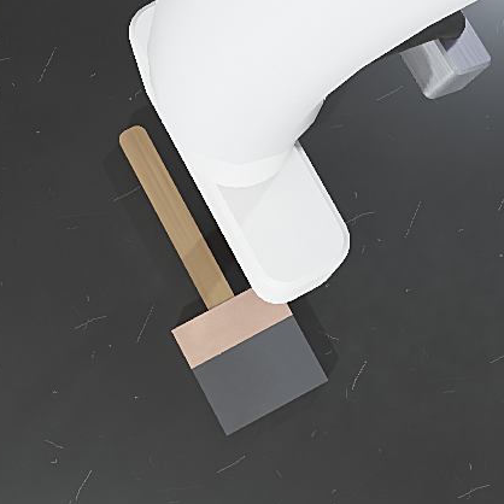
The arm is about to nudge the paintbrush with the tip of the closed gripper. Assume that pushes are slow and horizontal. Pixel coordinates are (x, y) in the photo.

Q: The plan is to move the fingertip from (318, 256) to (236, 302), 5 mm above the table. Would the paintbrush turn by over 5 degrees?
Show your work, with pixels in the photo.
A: In the photo, it goes mostly left.
The center of mass is at (223, 307).
The push's line passes through the center of mass.
Pushing left, through the center of mass, slides it with almost no turn.
Answer: No
